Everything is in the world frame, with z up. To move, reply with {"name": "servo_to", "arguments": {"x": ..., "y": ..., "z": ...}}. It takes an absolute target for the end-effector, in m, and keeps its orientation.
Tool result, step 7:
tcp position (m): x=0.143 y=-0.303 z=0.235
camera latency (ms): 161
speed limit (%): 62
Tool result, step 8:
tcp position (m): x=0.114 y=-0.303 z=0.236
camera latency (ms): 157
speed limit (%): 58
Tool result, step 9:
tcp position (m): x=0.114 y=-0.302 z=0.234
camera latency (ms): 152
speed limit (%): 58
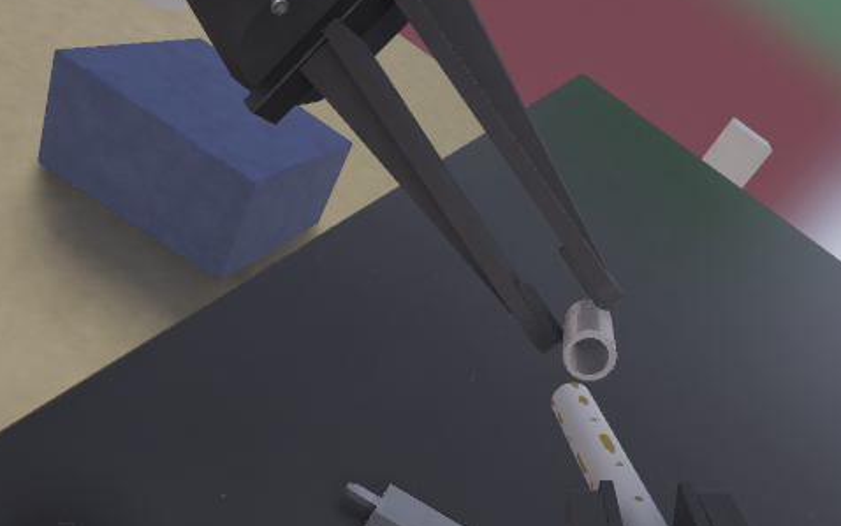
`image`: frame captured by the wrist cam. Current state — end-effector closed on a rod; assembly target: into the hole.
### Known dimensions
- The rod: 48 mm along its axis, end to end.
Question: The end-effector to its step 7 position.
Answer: {"name": "servo_to", "arguments": {"x": 0.143, "y": -0.303, "z": 0.235}}
